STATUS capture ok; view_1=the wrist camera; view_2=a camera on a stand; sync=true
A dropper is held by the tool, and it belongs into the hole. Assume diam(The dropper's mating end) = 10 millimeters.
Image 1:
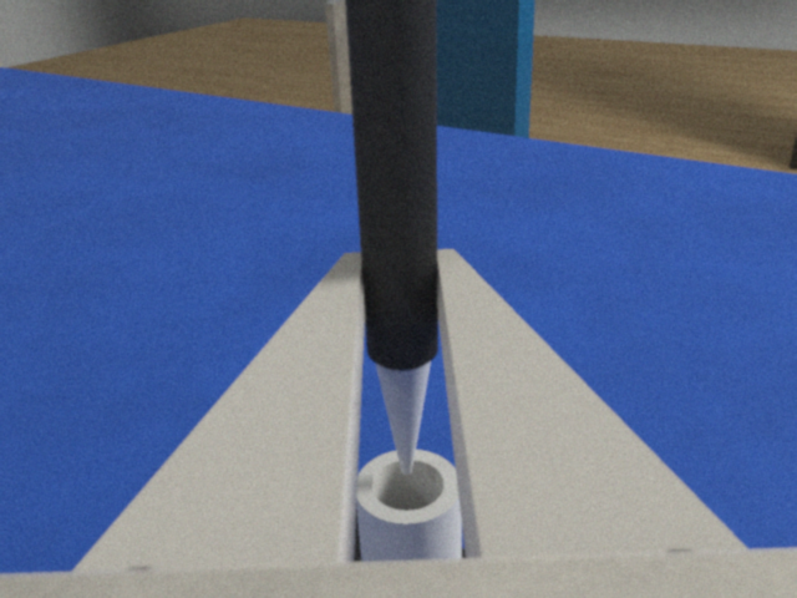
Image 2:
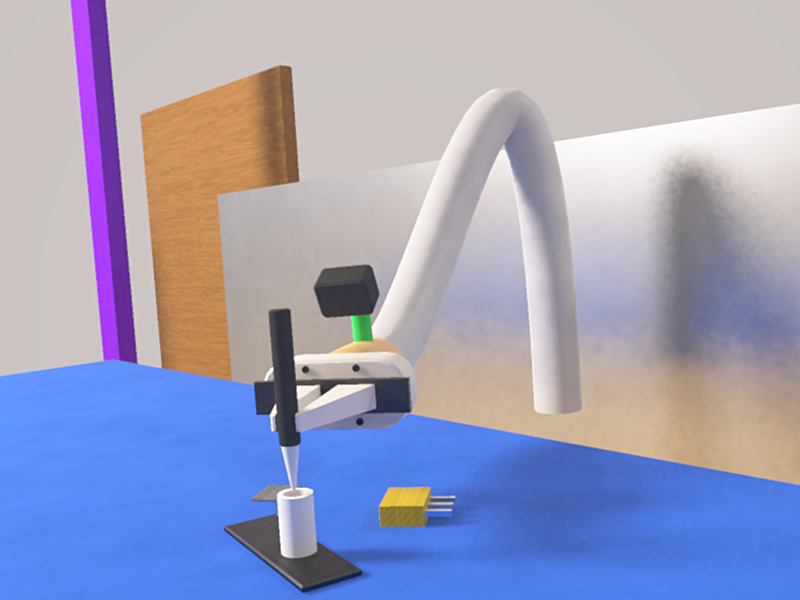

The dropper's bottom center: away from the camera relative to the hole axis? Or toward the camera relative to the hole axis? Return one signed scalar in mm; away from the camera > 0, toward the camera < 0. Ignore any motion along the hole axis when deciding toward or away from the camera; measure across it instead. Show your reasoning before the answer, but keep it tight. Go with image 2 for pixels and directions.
Image 2: bottom at (293, 491), hole at (295, 493)
Image 1: bottom at (406, 470), hole at (408, 484)
Let g be the gap along the axis, d the offset away from image 2's camera, and s the offset to the right in image 2
s ≈ -0.5 mm
In image 2 it looks 1.1 mm out along the axis: 0.96 g + 0.29 d = 1.1
In image 1 it looks 2.4 mm out along the axis: 0.73 g - 0.63 d - 0.26 s = 2.4
Solving: g = 1.7 mm, d = -1.7 mm
Final answer: -1.7

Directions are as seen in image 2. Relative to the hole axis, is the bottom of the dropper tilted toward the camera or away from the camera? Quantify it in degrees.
Toward, 1°

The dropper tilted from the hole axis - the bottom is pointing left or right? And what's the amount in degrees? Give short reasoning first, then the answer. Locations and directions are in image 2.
Bottom at (293, 491)
50 mm back along its center line: (286, 402)
If it were straight, that would be at (287, 402)
The difference has a component of 0.7 px left
At about 1.84 px/mm, that's 0.7 / 1.84 = 0.4 mm
Its top leans asin(0.4 / 50) = 0° that way
Final answer: 0°

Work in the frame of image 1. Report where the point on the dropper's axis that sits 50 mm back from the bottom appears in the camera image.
(398, 225)

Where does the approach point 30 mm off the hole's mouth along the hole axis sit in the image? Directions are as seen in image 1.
(401, 348)

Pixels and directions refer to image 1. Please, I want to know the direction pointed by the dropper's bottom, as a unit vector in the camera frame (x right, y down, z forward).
[0.03, 0.87, 0.48]

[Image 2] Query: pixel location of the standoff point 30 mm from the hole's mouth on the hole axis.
(291, 440)

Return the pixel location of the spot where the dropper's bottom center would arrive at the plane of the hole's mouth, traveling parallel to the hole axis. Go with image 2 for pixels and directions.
(294, 494)

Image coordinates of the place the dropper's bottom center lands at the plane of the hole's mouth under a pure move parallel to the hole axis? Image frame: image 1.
(407, 477)
